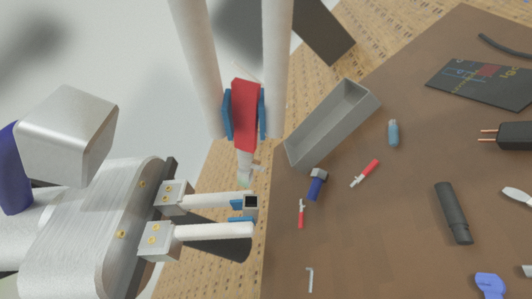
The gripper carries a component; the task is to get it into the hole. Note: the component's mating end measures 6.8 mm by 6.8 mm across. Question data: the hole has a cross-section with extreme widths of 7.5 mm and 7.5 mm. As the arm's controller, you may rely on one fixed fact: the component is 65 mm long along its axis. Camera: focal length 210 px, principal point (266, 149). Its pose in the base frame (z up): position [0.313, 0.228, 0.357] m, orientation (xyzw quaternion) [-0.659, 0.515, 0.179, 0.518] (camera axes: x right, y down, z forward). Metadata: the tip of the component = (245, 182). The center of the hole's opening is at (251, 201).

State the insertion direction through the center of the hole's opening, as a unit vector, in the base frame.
[-0.36, 0.74, -0.57]
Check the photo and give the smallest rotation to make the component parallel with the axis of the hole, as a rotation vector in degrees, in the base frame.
[0, 0, 0]
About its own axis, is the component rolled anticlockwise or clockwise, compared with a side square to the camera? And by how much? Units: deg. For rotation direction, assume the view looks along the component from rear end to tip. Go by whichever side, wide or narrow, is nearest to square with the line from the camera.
clockwise, 23°
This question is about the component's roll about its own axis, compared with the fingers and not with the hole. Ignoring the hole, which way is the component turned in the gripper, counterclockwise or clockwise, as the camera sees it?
It's turned clockwise in the gripper.
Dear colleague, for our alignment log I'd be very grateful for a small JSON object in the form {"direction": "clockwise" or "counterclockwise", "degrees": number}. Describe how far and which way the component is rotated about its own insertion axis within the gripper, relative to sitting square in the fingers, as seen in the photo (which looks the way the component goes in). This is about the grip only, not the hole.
{"direction": "clockwise", "degrees": 21}
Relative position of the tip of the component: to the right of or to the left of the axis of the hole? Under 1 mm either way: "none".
left
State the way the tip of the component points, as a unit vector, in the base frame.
[-0.36, 0.74, -0.57]
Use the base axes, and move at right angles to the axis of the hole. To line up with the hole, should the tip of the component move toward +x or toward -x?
-x
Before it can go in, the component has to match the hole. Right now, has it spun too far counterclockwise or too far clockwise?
clockwise
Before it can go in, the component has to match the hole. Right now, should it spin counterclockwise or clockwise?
counterclockwise
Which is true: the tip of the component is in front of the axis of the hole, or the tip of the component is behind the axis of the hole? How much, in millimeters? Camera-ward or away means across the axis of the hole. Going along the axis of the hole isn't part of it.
behind, 4.6 mm
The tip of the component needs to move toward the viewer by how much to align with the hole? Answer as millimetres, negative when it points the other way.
4.6
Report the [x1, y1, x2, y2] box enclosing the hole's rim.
[244, 195, 257, 207]
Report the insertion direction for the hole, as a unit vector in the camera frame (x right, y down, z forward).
[-0.08, 0.65, 0.76]
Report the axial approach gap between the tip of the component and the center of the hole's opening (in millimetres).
15.2 mm
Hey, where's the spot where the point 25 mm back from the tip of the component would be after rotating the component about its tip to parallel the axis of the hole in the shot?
(245, 155)
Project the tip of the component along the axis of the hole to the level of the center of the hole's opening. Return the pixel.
(245, 194)
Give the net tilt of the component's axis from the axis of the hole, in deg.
0°
